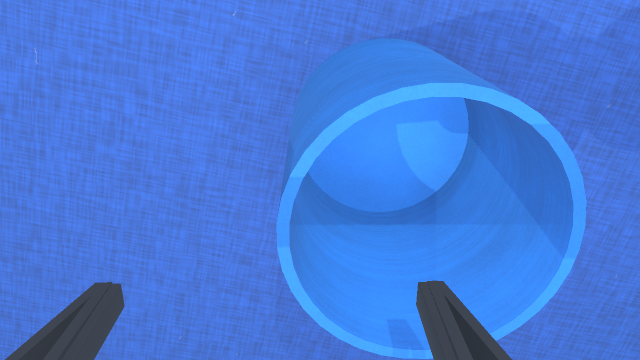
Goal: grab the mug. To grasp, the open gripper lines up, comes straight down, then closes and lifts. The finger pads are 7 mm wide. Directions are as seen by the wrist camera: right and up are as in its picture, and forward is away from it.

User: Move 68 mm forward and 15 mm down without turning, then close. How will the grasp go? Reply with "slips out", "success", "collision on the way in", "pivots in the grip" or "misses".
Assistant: collision on the way in

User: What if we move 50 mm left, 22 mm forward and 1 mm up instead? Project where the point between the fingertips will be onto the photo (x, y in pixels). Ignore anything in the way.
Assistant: [104, 273]

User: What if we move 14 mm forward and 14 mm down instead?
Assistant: [275, 331]

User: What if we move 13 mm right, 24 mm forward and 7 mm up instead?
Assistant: [323, 251]

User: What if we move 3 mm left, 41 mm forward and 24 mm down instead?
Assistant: [273, 337]
